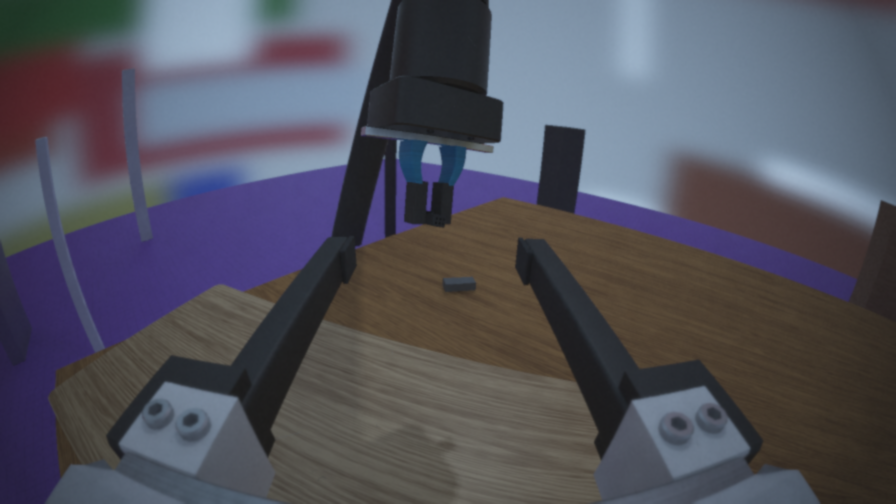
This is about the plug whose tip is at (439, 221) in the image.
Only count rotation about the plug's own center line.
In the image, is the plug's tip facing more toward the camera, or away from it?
Toward
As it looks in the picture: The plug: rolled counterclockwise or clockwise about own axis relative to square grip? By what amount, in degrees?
Clockwise, 8°
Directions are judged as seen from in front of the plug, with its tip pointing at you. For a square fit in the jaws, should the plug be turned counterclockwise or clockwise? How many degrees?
Counterclockwise, 8°
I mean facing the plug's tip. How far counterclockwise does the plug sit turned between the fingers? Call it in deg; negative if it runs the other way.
-8
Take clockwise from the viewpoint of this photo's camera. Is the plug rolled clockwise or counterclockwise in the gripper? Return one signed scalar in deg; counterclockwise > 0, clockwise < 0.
-8
